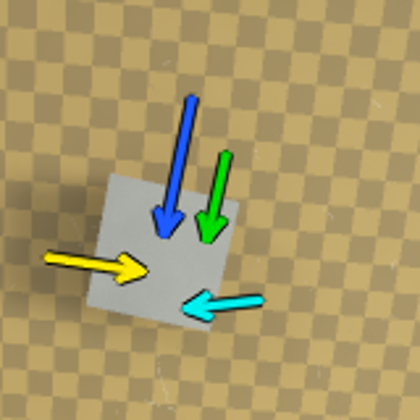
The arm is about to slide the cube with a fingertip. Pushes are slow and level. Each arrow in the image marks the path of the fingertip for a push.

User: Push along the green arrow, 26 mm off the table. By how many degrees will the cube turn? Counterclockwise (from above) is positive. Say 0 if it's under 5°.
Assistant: -20
